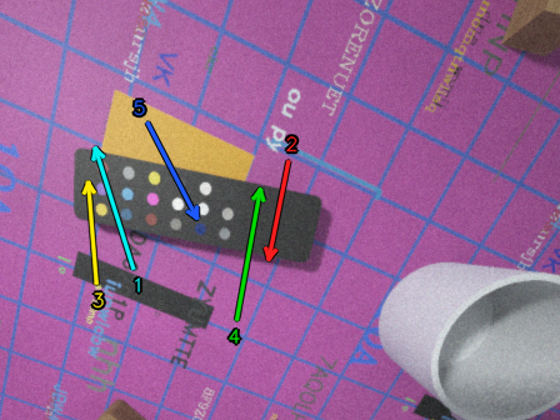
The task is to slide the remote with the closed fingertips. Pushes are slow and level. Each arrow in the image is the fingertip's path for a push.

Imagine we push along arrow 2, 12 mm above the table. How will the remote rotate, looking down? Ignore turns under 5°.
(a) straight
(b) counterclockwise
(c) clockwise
c
